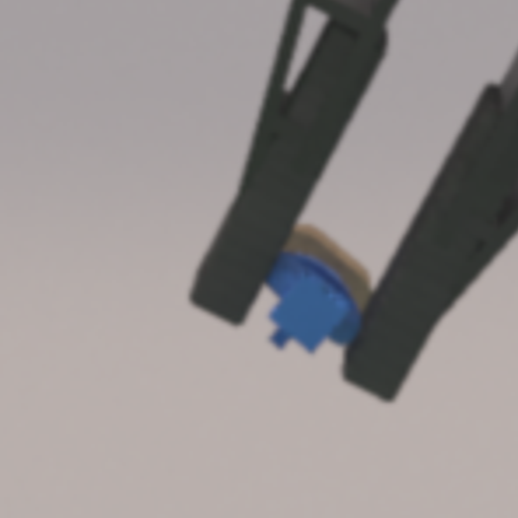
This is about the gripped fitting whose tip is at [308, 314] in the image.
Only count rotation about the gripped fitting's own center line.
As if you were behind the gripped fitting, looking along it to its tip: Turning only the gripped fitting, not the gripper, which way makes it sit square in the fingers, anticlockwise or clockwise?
clockwise
